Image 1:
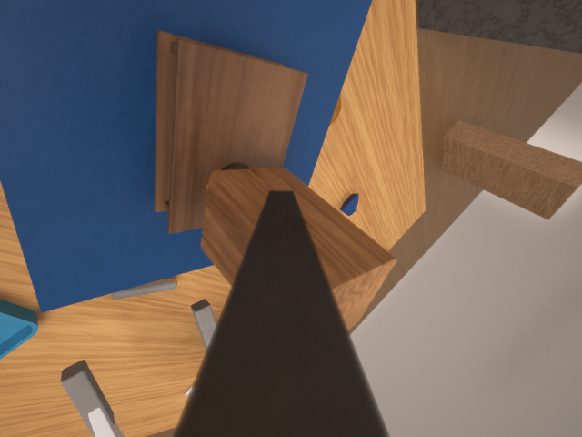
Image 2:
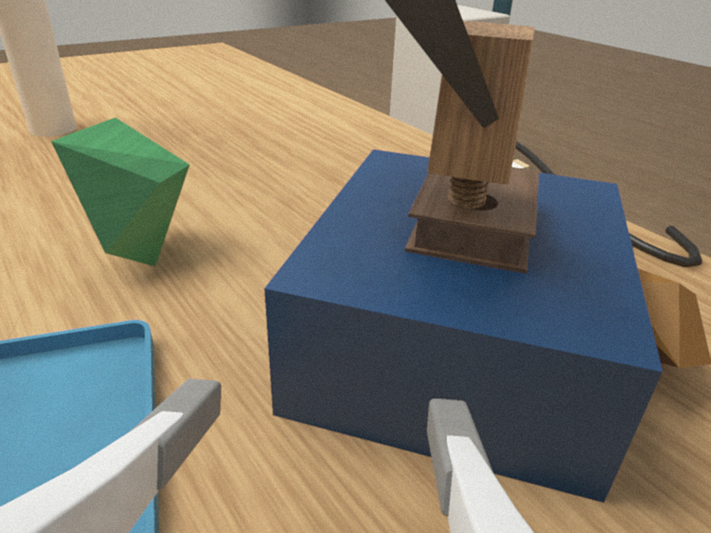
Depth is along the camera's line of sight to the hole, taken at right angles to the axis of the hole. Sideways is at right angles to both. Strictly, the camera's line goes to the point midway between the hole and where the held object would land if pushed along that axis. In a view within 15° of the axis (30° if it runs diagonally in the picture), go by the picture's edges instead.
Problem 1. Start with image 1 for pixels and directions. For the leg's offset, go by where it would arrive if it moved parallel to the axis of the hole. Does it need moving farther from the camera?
Yes.
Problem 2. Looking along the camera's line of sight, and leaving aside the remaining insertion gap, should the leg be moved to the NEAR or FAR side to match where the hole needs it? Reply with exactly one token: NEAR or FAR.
FAR
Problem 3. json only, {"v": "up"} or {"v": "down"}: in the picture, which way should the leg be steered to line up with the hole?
{"v": "up"}
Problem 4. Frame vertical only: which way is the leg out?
Toward the bottom
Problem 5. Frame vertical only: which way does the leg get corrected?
Toward the top
